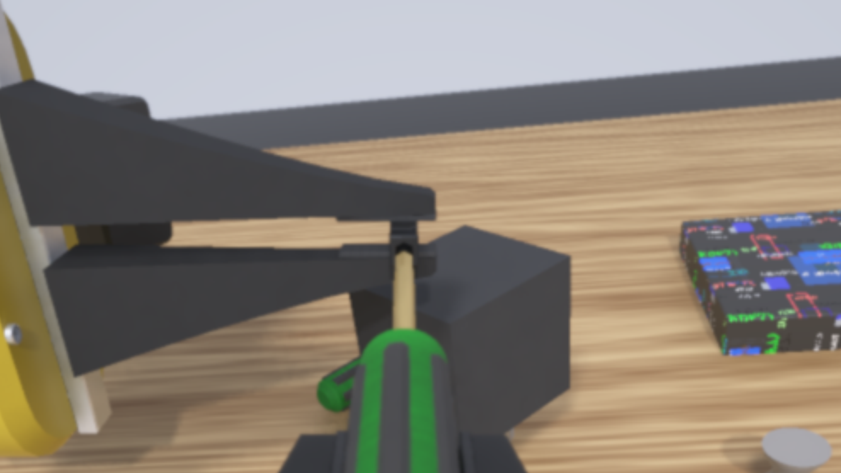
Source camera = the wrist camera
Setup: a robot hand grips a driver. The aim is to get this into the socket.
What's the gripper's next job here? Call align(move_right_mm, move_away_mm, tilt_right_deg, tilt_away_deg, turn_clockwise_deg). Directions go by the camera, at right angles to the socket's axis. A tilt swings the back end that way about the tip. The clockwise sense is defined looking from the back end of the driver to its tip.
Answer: align(0.0, 0.0, 0, 0, 0)

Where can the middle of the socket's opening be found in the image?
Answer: (404, 251)

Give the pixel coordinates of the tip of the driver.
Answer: (404, 260)

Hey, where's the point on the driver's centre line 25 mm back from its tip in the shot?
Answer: (404, 300)

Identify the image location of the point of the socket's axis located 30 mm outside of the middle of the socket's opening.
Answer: (404, 298)

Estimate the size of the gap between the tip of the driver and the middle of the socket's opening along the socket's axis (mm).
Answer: 6 mm

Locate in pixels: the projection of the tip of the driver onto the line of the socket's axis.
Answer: (404, 260)

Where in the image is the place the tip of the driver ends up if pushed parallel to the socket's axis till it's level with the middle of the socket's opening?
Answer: (404, 251)
